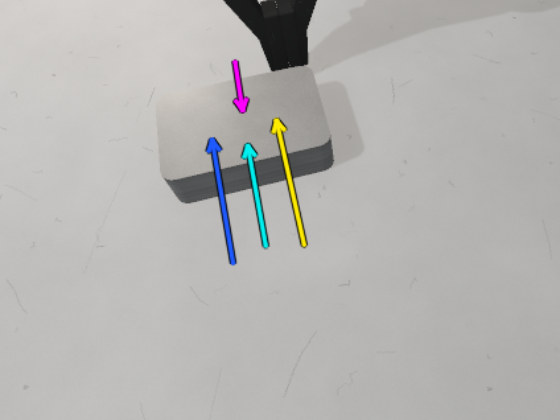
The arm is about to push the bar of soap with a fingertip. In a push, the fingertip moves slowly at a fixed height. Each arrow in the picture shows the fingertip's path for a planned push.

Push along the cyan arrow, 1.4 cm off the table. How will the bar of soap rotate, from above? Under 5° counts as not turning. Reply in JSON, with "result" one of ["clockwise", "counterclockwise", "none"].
{"result": "none"}

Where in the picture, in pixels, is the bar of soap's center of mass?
(246, 132)

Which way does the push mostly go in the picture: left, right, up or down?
up
